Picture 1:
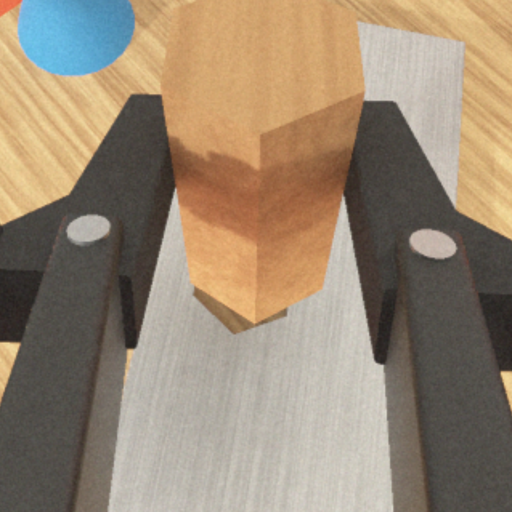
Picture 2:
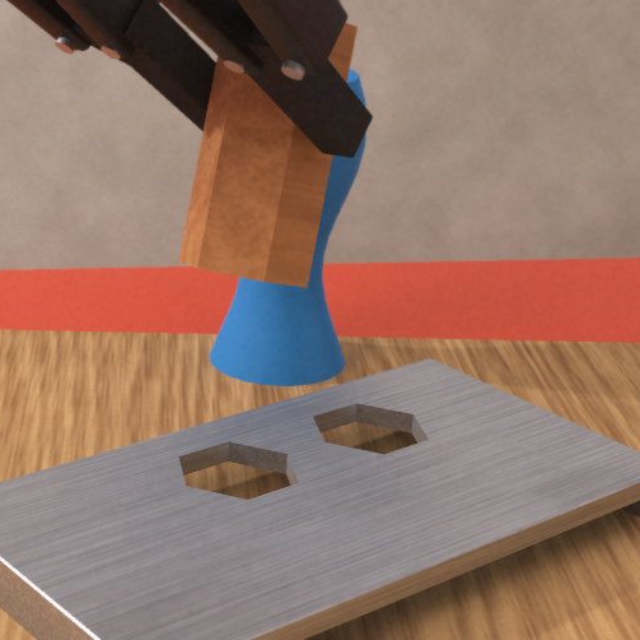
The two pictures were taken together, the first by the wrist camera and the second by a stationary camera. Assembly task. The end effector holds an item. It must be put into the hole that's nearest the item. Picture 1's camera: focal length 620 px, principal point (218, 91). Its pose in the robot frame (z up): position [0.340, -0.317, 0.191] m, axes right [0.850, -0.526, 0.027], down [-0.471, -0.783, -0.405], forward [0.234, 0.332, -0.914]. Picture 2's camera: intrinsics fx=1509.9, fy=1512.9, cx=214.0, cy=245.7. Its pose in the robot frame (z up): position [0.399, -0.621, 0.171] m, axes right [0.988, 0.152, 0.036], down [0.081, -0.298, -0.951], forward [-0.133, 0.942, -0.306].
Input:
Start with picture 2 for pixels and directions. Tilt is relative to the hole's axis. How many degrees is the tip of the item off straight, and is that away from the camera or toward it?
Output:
16°, toward the camera
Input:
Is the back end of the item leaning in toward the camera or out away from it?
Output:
away
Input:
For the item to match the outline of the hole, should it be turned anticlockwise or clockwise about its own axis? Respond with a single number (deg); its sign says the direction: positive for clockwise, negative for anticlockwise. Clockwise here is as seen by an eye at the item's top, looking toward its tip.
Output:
+8
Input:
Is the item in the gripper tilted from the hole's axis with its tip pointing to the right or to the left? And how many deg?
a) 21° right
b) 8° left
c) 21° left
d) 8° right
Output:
b
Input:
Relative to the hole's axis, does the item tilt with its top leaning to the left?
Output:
no
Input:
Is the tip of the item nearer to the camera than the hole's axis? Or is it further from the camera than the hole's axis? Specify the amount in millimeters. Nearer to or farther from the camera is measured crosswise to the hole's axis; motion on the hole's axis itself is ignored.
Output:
0.2 mm nearer
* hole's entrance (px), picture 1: (244, 277)
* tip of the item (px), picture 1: (256, 251)
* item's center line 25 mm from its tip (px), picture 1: (258, 183)
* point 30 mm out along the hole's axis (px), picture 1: (253, 260)
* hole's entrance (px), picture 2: (238, 469)
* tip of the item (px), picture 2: (242, 274)
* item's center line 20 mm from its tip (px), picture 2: (259, 186)
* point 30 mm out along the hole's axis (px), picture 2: (243, 349)
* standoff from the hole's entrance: 47.9 mm
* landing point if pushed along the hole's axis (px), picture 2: (233, 469)
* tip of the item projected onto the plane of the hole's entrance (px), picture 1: (242, 280)
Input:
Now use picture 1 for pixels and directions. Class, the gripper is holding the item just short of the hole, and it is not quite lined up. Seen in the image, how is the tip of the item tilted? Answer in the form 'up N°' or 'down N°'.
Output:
down 18°
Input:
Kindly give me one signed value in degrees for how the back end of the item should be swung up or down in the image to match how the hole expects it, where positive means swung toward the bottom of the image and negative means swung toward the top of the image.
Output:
+18°
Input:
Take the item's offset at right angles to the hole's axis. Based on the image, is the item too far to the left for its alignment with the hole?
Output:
Yes
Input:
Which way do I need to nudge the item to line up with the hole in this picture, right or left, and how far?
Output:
Right, 0.7 mm
